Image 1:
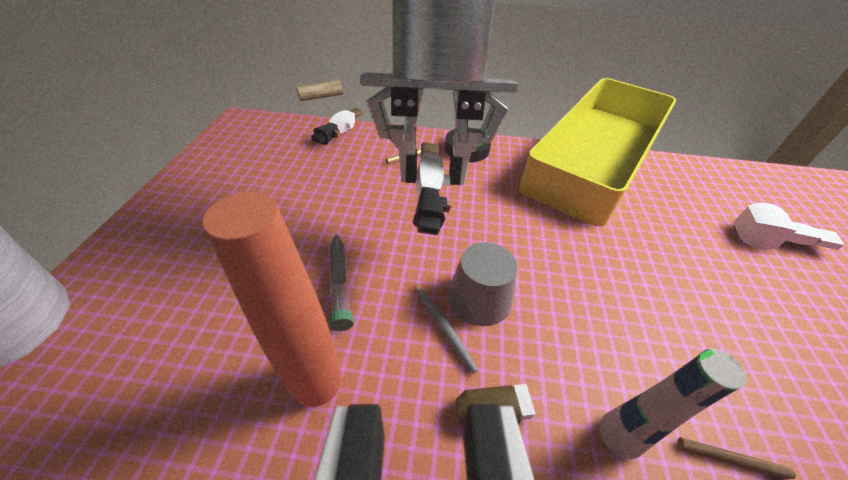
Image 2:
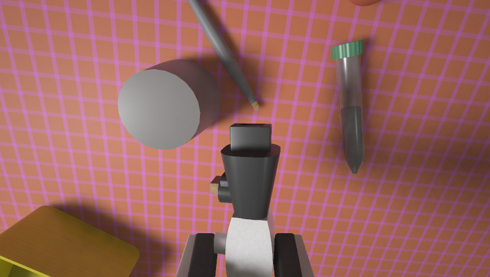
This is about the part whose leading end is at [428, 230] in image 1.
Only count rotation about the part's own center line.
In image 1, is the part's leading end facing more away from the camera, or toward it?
toward
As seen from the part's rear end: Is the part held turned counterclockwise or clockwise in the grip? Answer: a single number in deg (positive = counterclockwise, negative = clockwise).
11
